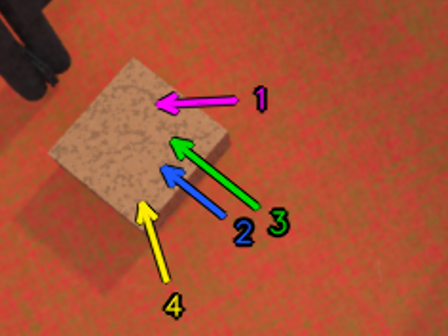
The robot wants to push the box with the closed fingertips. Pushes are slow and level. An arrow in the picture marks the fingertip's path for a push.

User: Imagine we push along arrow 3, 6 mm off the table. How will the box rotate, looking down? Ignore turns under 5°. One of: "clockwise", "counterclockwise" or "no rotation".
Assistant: counterclockwise
